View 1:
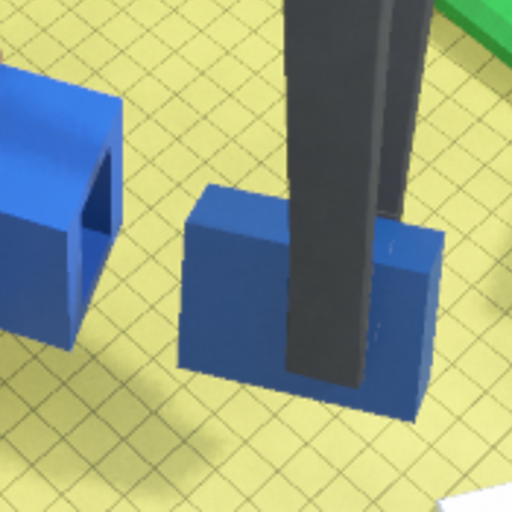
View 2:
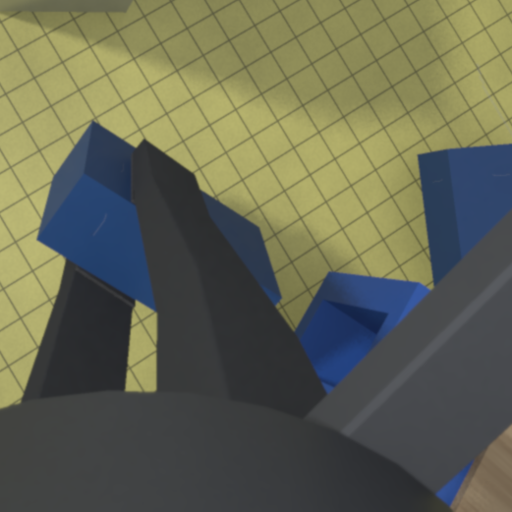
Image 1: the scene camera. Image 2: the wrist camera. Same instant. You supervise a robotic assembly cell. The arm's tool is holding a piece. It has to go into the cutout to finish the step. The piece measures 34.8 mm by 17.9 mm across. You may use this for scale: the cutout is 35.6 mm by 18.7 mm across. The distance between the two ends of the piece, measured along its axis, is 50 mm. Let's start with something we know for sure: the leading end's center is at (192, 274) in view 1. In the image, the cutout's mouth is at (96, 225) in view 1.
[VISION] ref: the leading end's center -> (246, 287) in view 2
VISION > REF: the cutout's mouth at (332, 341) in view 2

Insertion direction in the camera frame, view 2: [0.83, 0.55, 0.07]
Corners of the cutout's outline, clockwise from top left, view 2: (323, 299), (388, 313), (345, 392), (285, 364)

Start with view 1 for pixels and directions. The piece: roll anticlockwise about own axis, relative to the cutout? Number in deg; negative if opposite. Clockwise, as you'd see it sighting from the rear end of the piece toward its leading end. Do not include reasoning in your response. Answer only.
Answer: -26

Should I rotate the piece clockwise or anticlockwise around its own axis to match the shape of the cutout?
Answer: Anticlockwise
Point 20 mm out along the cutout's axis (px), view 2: (260, 293)
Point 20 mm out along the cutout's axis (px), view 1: (186, 253)
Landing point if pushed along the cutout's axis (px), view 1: (96, 245)
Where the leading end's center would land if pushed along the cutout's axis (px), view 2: (321, 336)

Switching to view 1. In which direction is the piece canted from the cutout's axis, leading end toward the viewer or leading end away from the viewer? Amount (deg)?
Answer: 4° away

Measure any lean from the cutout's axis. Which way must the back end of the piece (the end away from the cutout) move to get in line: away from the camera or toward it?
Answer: Away from the camera

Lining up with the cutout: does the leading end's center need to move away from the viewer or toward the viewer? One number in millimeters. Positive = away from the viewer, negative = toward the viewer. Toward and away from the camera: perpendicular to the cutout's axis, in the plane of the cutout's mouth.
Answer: -6

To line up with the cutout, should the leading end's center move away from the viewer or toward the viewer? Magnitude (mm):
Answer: 6 mm toward

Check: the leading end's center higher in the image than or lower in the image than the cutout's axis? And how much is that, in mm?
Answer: 4 mm lower

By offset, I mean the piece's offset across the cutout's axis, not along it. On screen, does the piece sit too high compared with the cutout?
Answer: No
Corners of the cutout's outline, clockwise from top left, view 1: (110, 142), (111, 236), (82, 306), (80, 214)
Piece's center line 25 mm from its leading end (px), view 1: (308, 300)
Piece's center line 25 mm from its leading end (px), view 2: (159, 233)

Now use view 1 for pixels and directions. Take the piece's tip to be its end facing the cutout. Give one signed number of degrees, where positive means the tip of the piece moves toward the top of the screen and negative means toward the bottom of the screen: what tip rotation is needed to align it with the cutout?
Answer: 5

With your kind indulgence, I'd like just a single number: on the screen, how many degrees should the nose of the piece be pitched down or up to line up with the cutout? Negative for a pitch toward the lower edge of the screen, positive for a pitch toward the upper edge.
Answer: +5°

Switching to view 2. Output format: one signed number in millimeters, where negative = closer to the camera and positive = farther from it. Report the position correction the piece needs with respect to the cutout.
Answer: -7
